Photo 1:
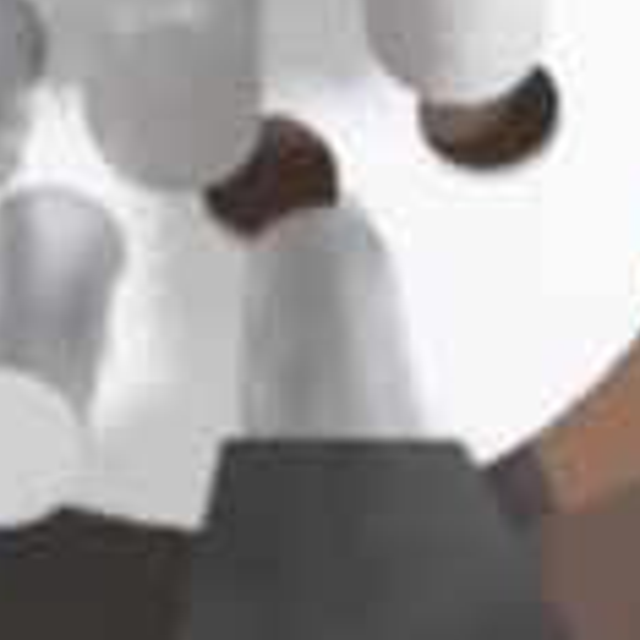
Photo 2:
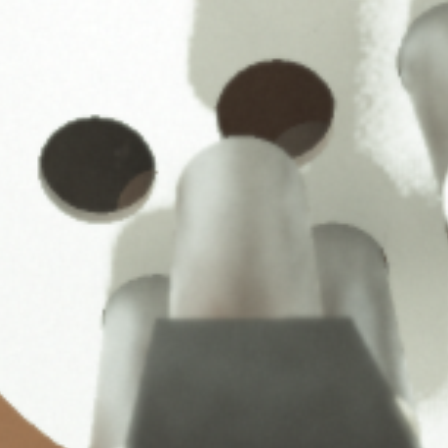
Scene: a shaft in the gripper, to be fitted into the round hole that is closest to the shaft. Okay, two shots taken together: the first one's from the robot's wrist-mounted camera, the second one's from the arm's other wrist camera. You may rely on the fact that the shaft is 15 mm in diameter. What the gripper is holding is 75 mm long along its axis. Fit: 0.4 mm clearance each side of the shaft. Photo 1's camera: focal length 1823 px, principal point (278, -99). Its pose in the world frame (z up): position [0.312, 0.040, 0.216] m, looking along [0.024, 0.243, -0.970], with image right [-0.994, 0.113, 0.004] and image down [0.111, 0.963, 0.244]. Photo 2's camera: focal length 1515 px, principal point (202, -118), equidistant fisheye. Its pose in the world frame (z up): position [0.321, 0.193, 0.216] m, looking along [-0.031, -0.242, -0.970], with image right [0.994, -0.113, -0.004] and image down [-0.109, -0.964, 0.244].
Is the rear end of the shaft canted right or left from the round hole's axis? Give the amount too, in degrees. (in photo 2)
0°
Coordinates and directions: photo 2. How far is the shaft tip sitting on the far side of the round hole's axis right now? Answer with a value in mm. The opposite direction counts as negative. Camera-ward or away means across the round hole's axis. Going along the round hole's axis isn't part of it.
-0.5
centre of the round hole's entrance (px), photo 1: (268, 183)
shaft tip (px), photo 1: (321, 282)
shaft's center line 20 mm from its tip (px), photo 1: (328, 389)
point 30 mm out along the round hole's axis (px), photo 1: (268, 313)
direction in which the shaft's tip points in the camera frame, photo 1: [0.00, -0.24, 0.97]
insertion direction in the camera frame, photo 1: [0.00, -0.24, 0.97]
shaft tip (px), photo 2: (240, 196)
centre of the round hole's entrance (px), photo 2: (276, 116)
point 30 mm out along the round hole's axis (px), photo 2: (287, 221)
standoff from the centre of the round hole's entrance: 23.6 mm
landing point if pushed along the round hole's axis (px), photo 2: (237, 116)
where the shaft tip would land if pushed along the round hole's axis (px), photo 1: (315, 183)
